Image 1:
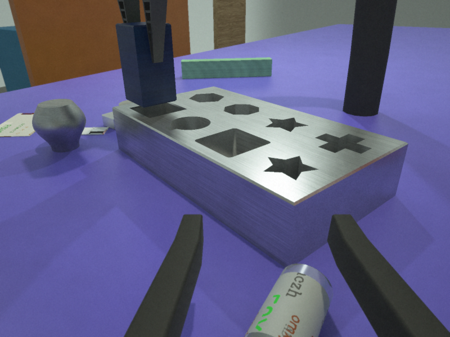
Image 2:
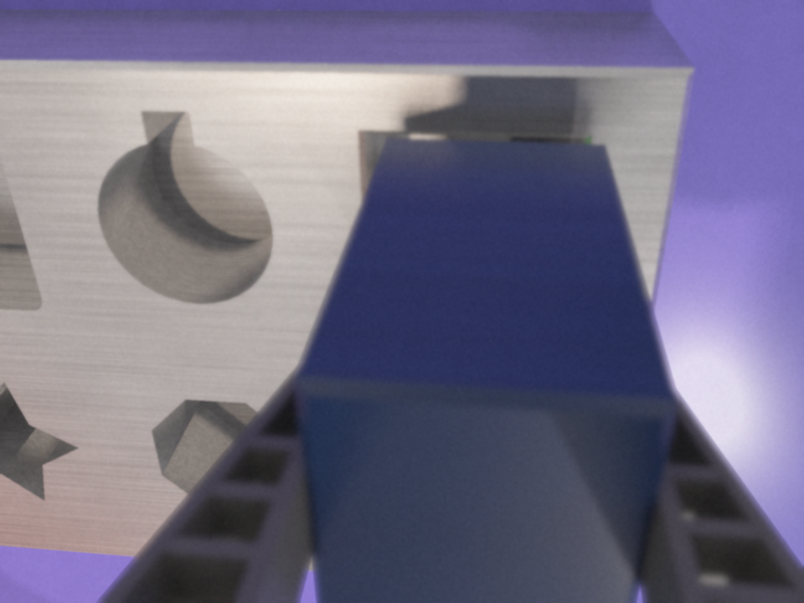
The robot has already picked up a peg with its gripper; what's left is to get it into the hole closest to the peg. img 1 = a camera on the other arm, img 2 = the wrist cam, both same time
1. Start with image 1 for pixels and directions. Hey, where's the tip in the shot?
[151, 100]

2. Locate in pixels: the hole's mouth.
[158, 108]

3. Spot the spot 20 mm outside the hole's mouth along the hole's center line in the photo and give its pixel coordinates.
[155, 87]

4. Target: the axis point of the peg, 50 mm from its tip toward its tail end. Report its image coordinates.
[145, 44]

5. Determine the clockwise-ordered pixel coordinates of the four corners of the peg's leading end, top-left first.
[127, 100], [157, 94], [175, 101], [143, 107]

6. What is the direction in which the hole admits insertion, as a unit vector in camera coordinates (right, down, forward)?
[0.01, 0.89, 0.45]

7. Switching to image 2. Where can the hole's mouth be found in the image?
[470, 237]

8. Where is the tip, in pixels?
[489, 235]

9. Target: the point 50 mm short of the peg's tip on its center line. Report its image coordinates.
[480, 423]

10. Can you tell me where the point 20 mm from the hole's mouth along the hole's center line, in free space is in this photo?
[465, 292]

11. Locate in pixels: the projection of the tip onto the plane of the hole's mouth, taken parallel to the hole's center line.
[490, 216]

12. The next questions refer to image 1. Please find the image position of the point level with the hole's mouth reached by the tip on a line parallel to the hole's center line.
[152, 108]

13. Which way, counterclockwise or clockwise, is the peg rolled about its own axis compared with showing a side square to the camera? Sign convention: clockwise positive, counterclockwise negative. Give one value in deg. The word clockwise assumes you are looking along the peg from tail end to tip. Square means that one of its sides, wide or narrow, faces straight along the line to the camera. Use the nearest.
-27

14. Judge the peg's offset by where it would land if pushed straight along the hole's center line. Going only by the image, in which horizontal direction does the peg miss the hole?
Leftward
